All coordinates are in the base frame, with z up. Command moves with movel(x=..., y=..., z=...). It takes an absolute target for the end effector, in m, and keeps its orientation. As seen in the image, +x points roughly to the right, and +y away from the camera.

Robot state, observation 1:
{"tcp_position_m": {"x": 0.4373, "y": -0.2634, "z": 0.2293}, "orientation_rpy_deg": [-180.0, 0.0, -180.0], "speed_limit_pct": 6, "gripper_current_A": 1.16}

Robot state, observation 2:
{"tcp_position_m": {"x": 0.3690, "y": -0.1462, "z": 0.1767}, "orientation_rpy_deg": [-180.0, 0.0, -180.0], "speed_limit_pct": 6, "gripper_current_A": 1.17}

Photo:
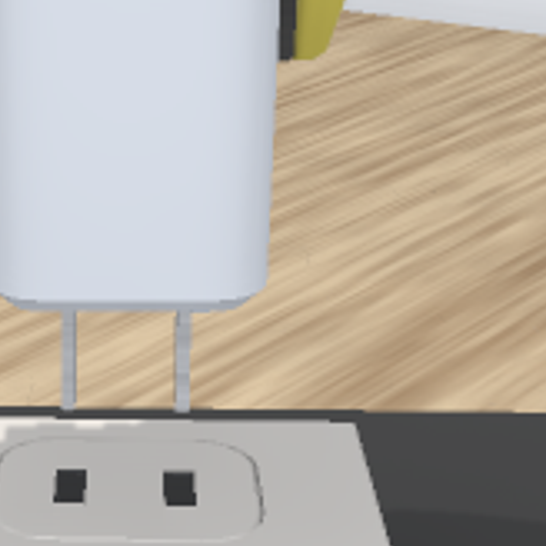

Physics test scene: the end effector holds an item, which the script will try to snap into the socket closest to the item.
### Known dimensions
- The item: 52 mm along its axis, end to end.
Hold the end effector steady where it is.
movel(x=0.3690, y=-0.1462, z=0.1767)
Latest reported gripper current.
1.17 A
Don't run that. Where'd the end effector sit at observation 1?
{"x": 0.4373, "y": -0.2634, "z": 0.2293}
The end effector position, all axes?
{"x": 0.3690, "y": -0.1462, "z": 0.1767}
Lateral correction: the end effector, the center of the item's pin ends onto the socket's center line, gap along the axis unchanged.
movel(x=0.3690, y=-0.1462, z=0.1767)
